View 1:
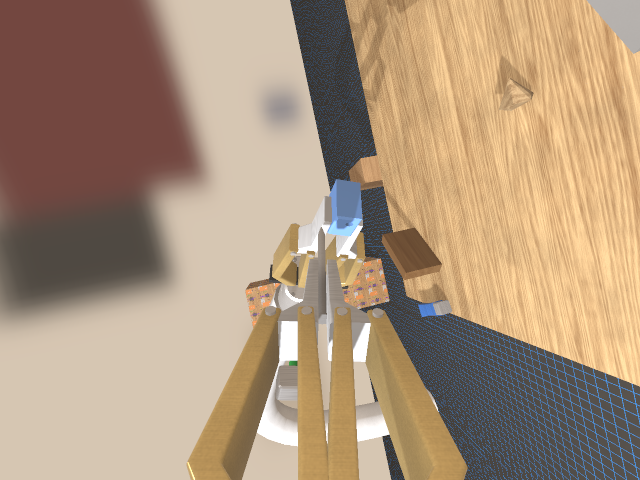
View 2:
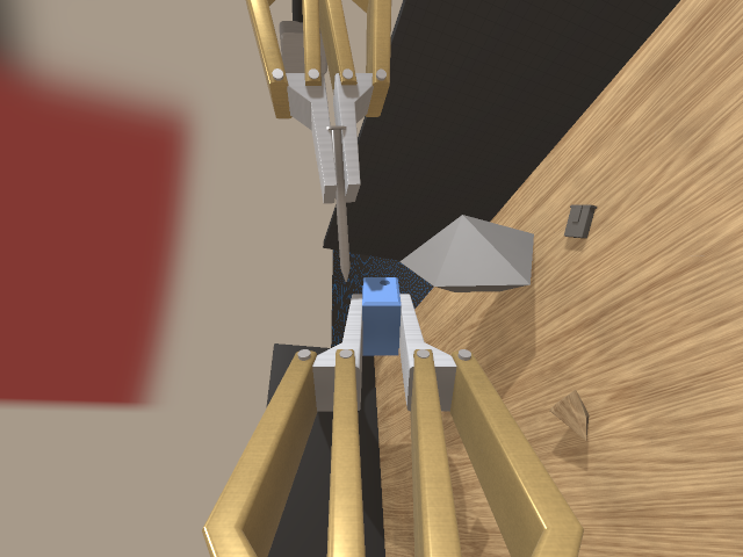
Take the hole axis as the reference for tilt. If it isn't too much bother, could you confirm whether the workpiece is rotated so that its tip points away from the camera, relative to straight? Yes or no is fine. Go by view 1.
Yes
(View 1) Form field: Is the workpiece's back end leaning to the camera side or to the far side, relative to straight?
The back end leans 17° to the camera side.
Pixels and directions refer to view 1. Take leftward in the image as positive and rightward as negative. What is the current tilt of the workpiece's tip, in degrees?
2°
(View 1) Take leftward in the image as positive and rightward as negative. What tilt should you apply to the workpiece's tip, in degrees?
-2°
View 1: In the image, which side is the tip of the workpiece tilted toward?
Left
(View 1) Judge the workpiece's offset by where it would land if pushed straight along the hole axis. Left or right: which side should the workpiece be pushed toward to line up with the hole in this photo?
right
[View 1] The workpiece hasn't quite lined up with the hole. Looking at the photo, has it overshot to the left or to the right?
It has overshot to the left.
